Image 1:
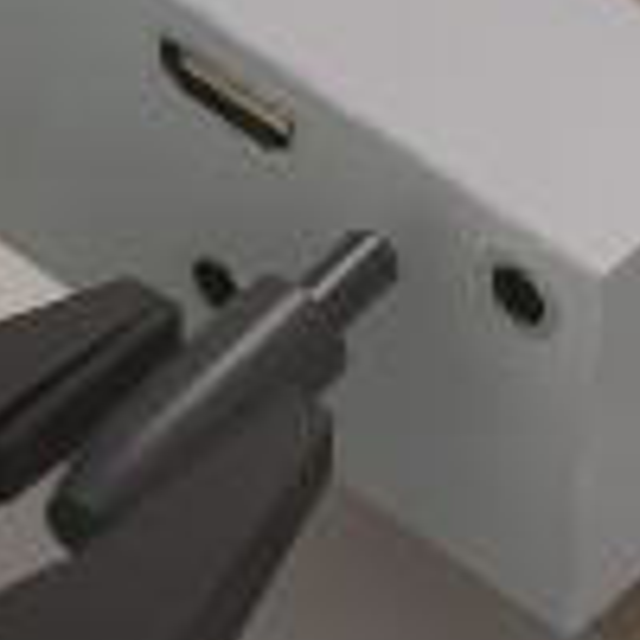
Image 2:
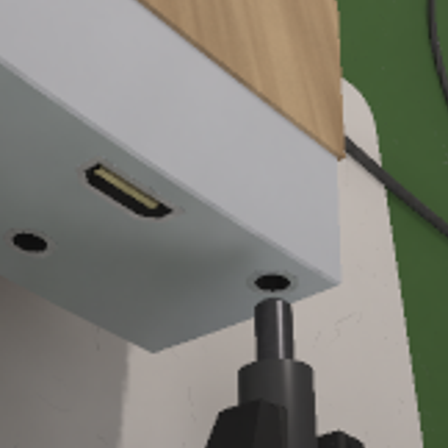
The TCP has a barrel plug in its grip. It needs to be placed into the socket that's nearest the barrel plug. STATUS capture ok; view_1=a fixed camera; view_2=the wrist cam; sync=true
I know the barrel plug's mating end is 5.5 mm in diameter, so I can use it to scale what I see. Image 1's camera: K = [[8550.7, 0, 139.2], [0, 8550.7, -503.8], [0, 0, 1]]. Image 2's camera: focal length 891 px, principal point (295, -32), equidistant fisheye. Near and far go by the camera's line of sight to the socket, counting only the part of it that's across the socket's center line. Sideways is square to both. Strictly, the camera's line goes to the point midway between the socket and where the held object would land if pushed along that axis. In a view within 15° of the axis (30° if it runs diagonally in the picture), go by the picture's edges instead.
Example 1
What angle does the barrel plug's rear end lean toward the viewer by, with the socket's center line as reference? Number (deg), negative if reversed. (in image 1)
2

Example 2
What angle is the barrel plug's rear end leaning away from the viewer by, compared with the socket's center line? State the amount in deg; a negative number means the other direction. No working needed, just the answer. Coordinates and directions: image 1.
-2

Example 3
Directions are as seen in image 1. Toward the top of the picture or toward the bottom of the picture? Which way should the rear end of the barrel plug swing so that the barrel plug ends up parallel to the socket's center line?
Up

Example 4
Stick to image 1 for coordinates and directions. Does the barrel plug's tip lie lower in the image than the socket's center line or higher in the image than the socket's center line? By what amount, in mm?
Higher, 9.8 mm

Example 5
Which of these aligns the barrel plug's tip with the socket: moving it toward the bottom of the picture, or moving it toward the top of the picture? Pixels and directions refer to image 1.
Down
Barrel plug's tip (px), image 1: (378, 251)
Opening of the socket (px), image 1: (518, 295)
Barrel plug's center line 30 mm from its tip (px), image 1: (146, 468)
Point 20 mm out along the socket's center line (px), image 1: (355, 430)
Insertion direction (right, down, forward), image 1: [0.67, -0.48, 0.56]
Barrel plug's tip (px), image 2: (273, 303)
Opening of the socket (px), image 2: (272, 282)
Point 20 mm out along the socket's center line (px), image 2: (270, 396)
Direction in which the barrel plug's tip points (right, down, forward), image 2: [-0.04, -0.69, 0.73]
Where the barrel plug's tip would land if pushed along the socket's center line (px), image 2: (274, 250)
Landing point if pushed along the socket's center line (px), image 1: (452, 191)

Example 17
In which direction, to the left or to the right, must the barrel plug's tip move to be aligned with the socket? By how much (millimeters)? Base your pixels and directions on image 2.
Left, 0.2 mm

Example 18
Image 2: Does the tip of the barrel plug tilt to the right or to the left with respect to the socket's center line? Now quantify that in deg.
Left, 3°

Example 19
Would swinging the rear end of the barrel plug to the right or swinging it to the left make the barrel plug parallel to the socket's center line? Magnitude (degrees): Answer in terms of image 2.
Left, 3°
